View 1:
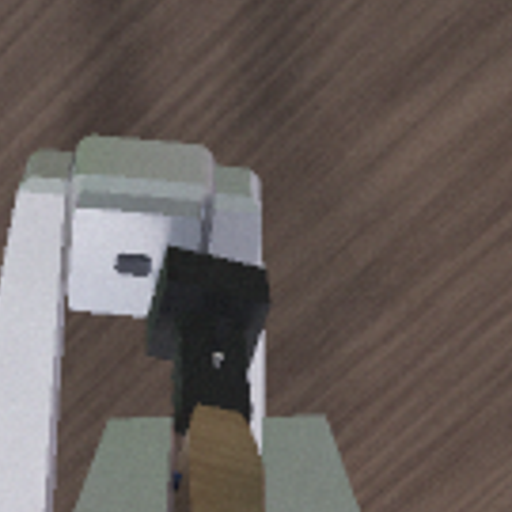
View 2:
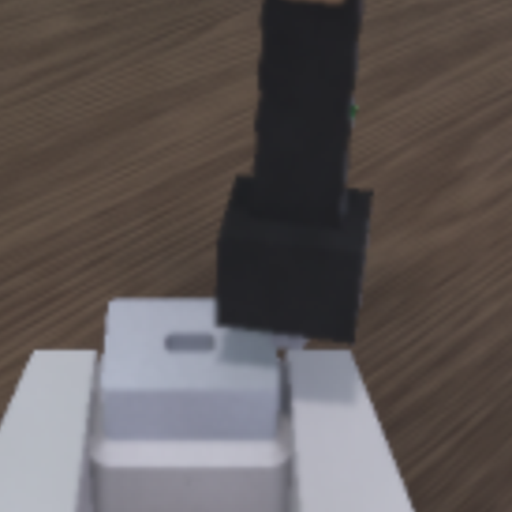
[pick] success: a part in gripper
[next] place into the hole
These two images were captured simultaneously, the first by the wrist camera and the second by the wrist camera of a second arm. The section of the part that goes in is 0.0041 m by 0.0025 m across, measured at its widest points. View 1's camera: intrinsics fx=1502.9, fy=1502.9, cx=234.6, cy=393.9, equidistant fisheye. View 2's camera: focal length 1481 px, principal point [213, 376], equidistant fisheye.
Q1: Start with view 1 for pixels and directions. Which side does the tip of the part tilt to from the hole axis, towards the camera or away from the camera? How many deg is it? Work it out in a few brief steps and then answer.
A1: Tip at [204, 275]
30 mm back along its center line: [211, 399]
If it were straight, that would be at [203, 394]
The difference has a component of 4.9 px away from the camera
At about 8.02 px/mm, that's 4.9 / 8.02 = 0.6 mm
Its tail end leans asin(0.6 / 30) = 1° that way, so its tip points towards the camera
Answer: 1° towards
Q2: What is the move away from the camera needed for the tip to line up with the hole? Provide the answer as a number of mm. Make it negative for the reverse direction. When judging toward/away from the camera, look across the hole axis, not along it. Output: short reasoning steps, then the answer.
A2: View 1: tip at [204, 275], hole at [133, 265]
View 2: tip at [287, 343], hole at [190, 342]
Let g be the gap along the axis, d the offset away from view 1's camera, and s the offset to the right in view 1
s ≈ 9.0 mm
In view 1 it looks 0.3 mm out along the axis: 0.42 g + 0.9 d - 0.05 s = 0.3
In view 2 it looks -0.2 mm out along the axis: 0.81 g - 0.59 d + 0.01 s = -0.2
Solving: g = 0.2 mm, d = 0.7 mm
Answer: -0.7
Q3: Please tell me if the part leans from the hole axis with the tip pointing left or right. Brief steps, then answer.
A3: Tip at [204, 275]
30 mm back along its center line: [211, 399]
If it were straight, that would be at [203, 394]
The difference has a component of 8.7 px right
At about 9.24 px/mm, that's 8.7 / 9.24 = 0.9 mm
Its tail end leans asin(0.9 / 30) = 2° that way, so its tip points left
Answer: left
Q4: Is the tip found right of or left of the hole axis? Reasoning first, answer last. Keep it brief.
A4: Tip at [204, 275], hole at [133, 265]
Gap along the axis ≈ 0.2 mm
Pushed straight in, it lands at [204, 274]
Its miss has a component of 71.9 px right
Scale that way ≈ 7.96 px/mm
Offset = 71.9 / 7.96 = 9.0 mm
Answer: right
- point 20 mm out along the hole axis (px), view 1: [125, 339]
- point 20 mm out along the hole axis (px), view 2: [188, 153]
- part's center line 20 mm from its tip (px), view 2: [302, 155]
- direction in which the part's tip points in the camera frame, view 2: [-0.03, 0.78, 0.63]
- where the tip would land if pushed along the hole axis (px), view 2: [287, 345]
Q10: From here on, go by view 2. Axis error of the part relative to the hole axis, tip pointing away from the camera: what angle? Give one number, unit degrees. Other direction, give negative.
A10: 1
